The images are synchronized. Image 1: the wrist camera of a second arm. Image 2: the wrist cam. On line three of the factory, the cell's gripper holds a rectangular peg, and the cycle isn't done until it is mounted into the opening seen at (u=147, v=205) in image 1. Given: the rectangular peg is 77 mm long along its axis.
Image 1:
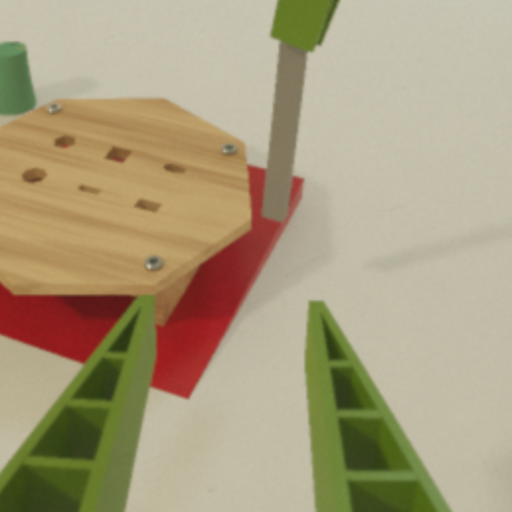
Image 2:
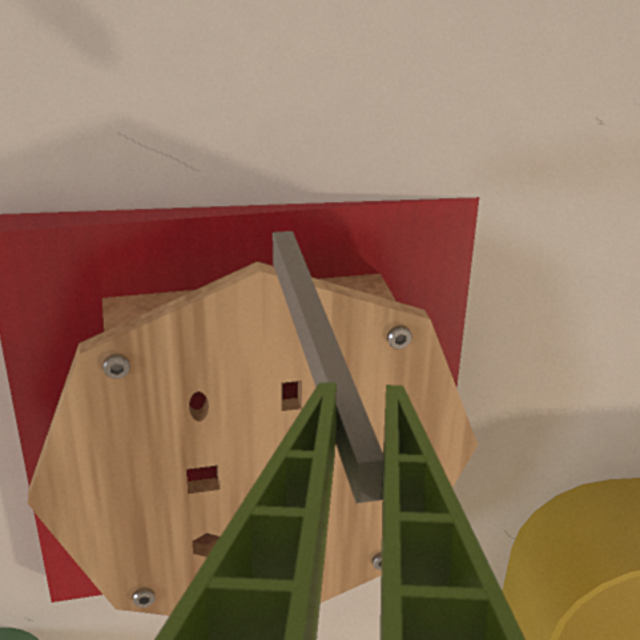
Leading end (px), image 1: (274, 216)
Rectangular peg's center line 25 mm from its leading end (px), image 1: (281, 152)
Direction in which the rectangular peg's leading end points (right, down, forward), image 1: [-0.05, 0.73, 0.68]
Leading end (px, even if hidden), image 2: (282, 247)
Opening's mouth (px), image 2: (291, 396)
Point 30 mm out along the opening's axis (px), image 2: (318, 476)
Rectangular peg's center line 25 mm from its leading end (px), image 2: (304, 305)
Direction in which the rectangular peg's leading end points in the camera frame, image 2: [-0.21, -0.52, 0.82]
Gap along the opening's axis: 6.4 mm
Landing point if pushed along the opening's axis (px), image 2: (276, 233)
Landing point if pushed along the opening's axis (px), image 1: (273, 232)
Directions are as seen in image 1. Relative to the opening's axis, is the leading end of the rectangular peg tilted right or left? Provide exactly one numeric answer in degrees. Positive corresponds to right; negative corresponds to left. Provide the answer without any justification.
-2
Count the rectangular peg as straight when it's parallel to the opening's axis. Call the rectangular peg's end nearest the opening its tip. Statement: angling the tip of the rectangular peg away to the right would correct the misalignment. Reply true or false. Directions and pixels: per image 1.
true
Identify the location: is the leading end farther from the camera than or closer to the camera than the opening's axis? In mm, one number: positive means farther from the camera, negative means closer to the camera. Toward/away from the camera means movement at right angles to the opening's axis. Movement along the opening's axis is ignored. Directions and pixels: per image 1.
-12.3
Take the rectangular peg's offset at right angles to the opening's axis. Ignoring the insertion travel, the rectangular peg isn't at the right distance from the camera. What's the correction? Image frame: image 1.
Move it farther from the camera.
